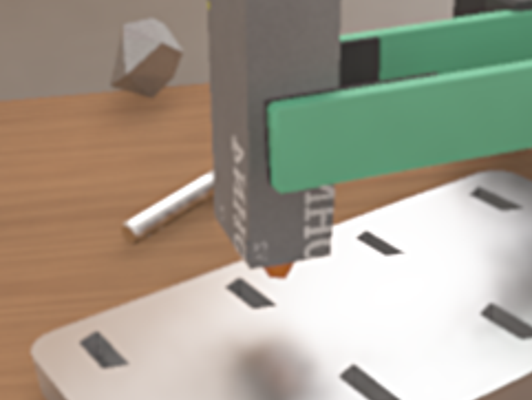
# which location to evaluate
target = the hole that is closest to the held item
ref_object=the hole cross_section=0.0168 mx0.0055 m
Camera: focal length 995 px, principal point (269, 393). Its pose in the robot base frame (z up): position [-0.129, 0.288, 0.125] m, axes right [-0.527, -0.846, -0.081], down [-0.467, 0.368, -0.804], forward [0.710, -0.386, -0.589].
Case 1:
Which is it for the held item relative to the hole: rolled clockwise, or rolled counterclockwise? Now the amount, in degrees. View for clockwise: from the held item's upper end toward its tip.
14° clockwise
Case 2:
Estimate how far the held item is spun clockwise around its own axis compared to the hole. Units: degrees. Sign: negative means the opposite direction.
14
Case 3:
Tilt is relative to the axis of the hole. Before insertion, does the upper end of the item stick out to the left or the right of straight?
right
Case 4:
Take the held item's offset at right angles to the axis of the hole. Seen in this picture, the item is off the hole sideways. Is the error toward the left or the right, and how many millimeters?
Toward the right, 5.5 mm
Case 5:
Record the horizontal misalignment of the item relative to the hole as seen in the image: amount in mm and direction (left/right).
5.5 mm right
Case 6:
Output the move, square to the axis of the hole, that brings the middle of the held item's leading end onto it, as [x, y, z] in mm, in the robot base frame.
[10.2, 0.7, 0.0]
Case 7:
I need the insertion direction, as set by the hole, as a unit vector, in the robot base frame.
[0.00, 0.00, -1.00]
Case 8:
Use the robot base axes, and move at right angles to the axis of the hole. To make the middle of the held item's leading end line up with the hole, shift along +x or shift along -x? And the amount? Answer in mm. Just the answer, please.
10.2 mm +x
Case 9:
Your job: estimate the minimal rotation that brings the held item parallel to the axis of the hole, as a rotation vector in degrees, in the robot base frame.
[-5, 1, 0]
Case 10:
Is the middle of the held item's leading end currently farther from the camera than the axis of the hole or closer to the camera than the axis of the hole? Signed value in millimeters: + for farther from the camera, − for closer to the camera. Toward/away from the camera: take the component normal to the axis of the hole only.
-8.6
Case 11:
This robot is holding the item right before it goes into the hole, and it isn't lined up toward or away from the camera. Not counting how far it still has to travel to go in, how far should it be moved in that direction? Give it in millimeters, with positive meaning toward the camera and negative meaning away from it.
-8.6 mm
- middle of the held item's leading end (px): (271, 268)
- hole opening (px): (248, 294)
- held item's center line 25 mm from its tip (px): (271, 157)
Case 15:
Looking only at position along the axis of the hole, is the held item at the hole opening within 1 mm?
no
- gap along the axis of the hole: 10.9 mm
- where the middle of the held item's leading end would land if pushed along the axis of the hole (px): (275, 311)
